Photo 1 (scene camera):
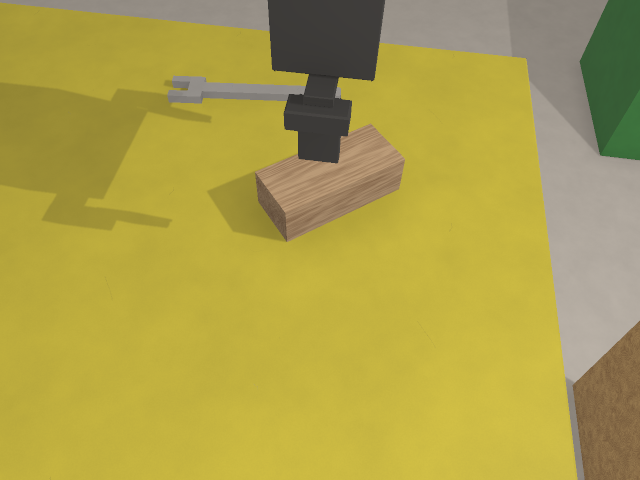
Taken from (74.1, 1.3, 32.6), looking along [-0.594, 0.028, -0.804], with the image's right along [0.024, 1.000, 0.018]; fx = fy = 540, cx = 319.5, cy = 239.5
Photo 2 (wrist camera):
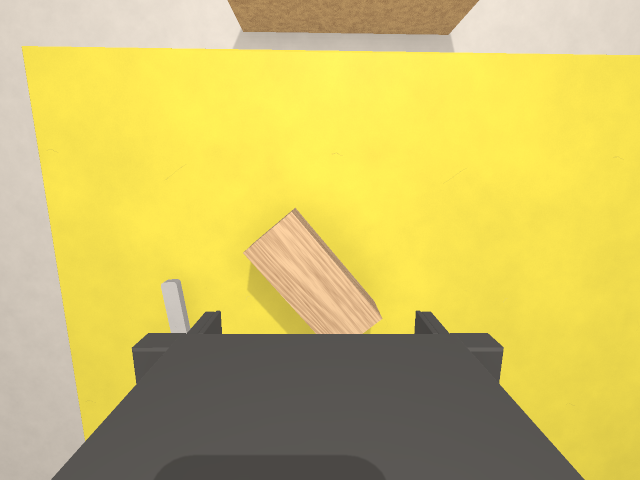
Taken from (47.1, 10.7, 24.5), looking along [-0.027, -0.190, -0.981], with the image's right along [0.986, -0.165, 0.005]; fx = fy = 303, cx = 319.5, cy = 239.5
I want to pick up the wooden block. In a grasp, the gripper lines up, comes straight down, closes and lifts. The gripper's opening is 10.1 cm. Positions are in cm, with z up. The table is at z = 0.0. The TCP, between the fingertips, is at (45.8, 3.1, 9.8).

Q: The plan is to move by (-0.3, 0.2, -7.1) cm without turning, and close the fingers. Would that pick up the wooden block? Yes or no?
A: Yes
